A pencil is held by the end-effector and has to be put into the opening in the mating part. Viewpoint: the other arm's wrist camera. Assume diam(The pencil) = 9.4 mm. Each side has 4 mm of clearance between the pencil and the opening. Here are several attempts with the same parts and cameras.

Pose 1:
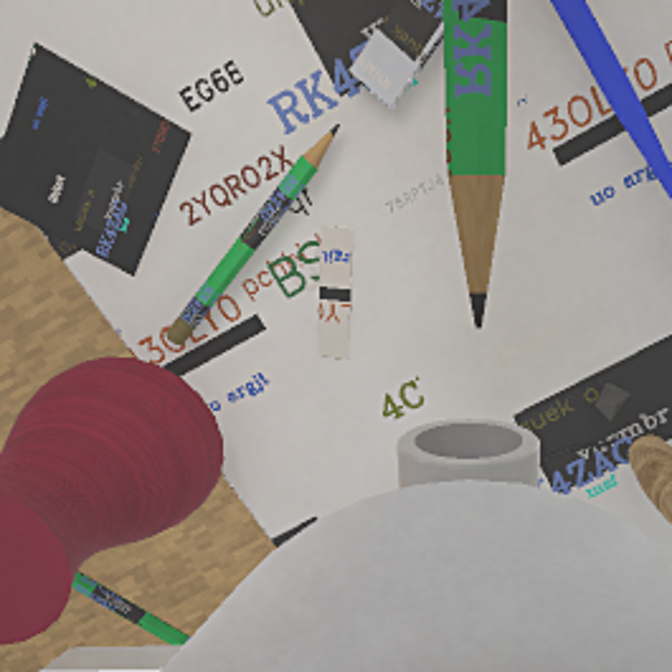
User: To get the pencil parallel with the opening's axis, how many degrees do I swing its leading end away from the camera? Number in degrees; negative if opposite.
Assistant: -1
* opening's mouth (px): (468, 439)
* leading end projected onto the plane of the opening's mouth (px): (478, 438)

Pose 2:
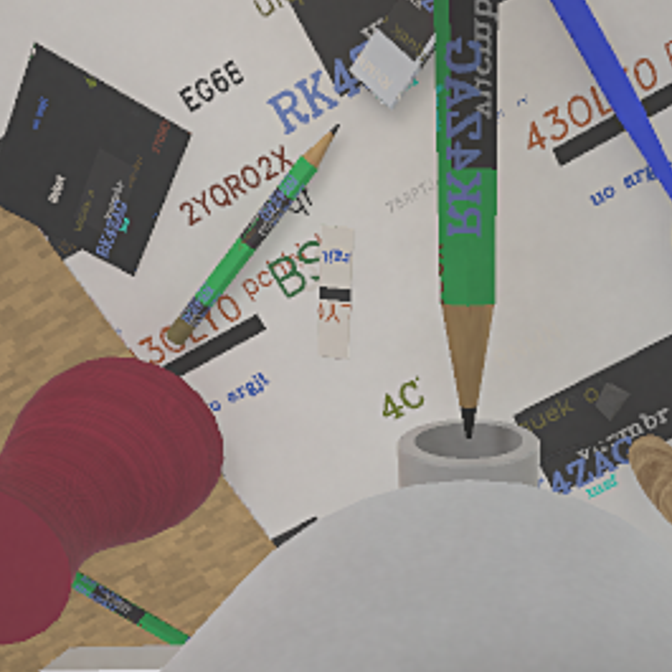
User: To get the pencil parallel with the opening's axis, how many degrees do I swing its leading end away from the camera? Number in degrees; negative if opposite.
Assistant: 0
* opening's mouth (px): (468, 439)
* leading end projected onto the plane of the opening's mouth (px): (468, 439)

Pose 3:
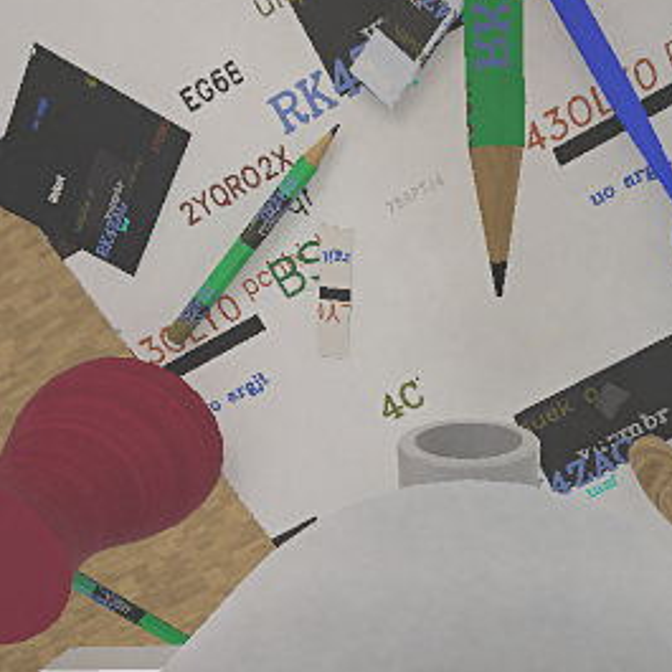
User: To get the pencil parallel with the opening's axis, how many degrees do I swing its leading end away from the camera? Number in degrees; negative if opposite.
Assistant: 0
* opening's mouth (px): (468, 439)
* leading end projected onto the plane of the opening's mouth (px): (498, 429)

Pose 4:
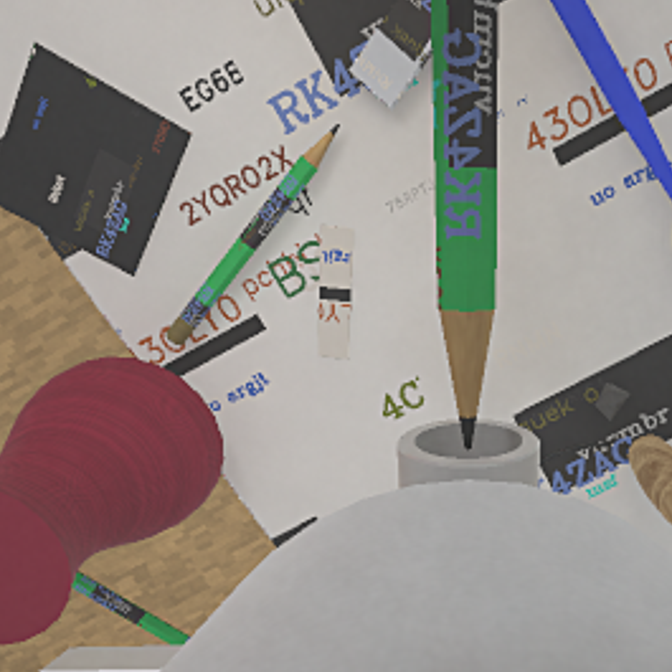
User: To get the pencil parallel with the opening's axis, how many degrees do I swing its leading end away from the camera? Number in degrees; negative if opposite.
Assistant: 0
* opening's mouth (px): (468, 439)
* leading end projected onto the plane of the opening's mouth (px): (468, 449)
